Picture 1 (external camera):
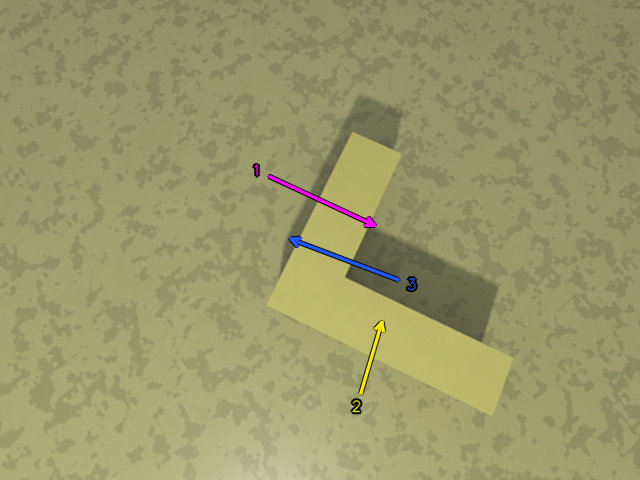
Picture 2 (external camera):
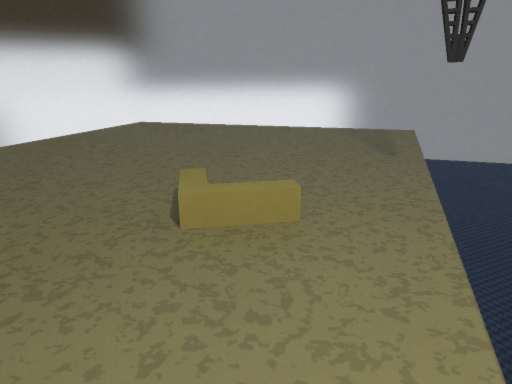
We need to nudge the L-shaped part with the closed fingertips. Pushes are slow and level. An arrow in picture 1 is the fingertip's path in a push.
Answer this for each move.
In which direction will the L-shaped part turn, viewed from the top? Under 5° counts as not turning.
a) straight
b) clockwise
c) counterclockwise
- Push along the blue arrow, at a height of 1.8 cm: c
